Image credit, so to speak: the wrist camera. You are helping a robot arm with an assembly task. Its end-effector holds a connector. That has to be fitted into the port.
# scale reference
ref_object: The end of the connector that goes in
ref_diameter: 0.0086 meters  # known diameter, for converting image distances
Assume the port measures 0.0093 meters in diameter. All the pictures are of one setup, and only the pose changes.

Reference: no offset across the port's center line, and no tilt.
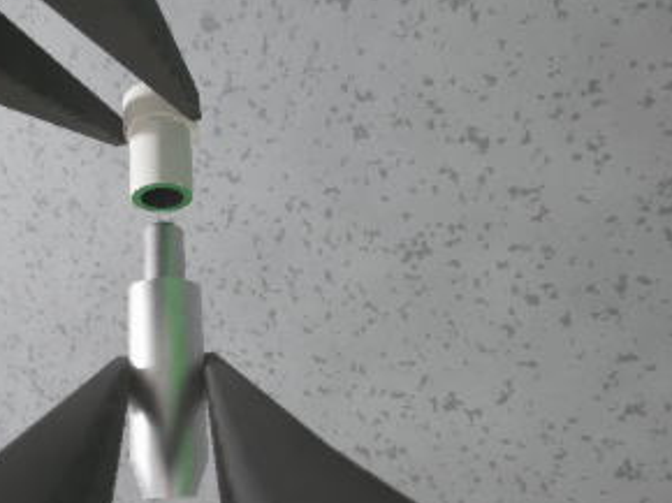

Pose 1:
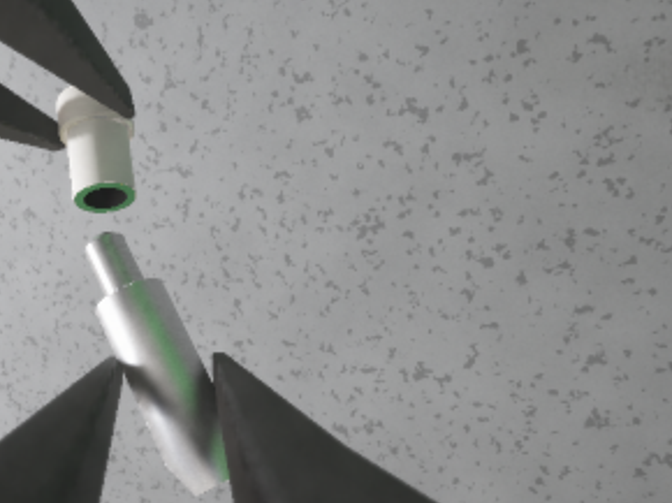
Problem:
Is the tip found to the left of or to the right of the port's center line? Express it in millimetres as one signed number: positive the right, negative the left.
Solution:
-1.7

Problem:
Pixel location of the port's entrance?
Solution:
(105, 198)

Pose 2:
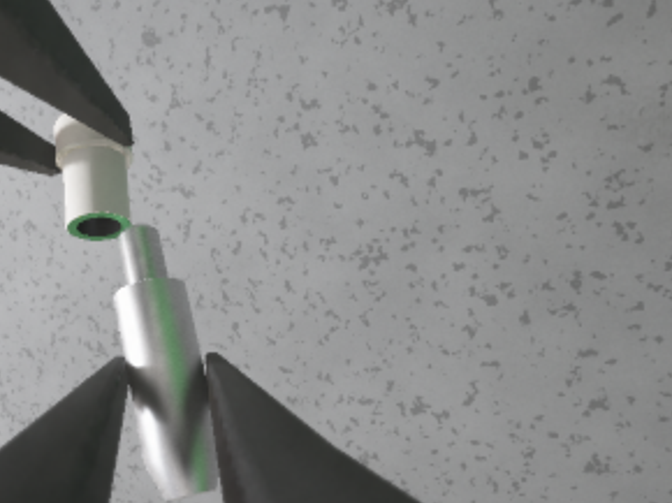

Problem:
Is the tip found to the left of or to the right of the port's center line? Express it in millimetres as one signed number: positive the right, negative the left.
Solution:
+7.7

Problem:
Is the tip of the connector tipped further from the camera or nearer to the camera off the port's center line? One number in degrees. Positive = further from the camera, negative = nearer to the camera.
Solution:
+1

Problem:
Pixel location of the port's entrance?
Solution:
(99, 227)
